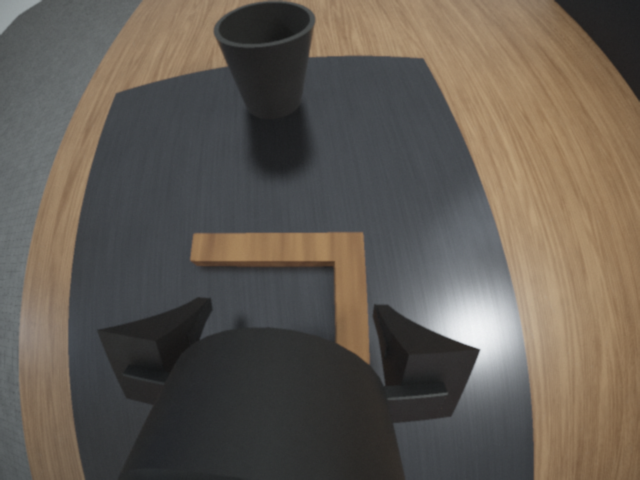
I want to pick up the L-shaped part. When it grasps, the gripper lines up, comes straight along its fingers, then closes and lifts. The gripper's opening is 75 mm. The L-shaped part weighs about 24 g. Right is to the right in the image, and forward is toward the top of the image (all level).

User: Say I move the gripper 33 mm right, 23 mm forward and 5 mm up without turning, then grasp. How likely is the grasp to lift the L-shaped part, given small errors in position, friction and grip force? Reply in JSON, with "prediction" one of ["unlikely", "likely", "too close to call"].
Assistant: {"prediction": "unlikely"}
